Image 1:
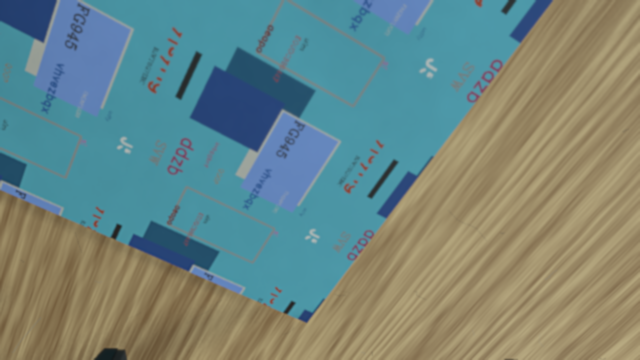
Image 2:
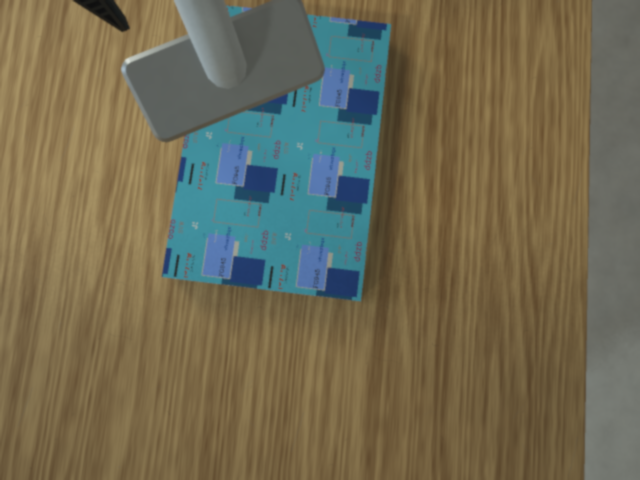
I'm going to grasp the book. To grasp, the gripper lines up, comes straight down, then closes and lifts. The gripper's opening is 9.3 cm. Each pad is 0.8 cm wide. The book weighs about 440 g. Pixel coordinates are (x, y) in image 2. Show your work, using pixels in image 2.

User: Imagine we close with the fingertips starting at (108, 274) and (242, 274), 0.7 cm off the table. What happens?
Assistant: Way in: a finger hits the book at (239, 278).
Answer: A finger hits the book on the way in.
